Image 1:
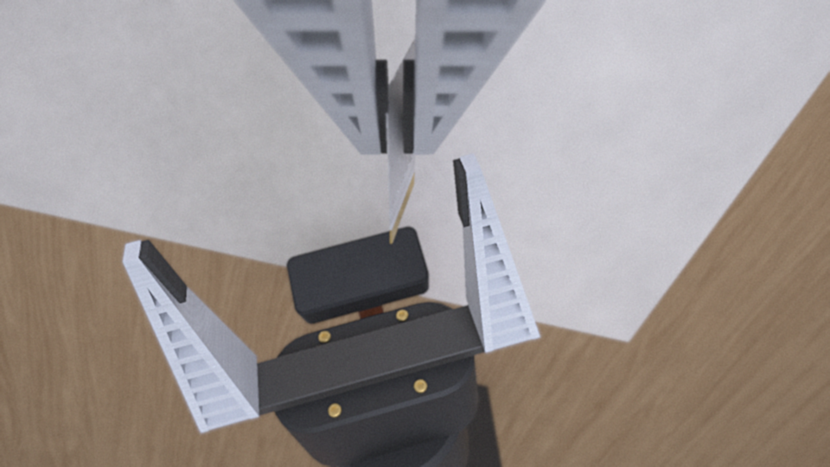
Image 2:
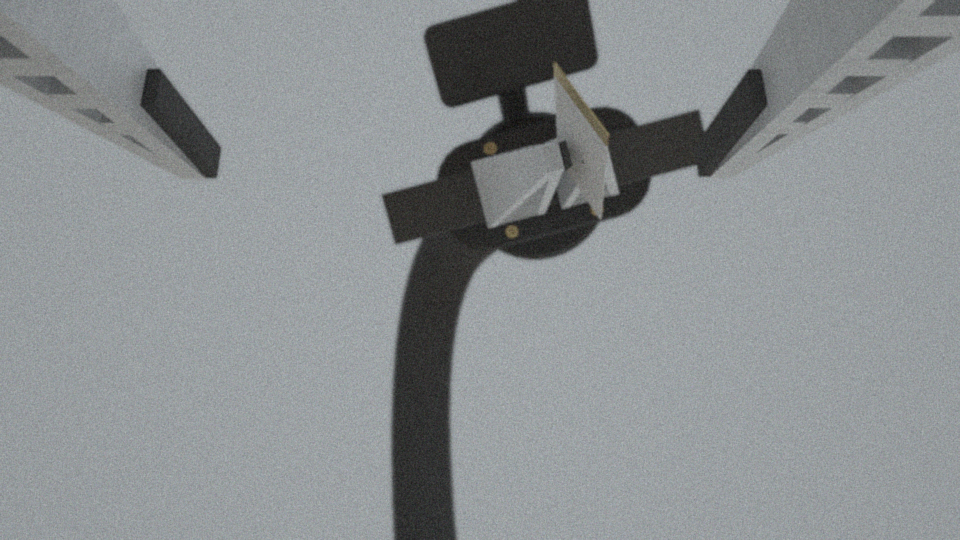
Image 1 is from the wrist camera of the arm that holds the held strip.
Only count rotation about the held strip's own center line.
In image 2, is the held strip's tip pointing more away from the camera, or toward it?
Toward

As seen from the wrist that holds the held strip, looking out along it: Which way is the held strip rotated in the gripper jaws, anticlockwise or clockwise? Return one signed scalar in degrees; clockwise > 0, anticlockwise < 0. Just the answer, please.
14
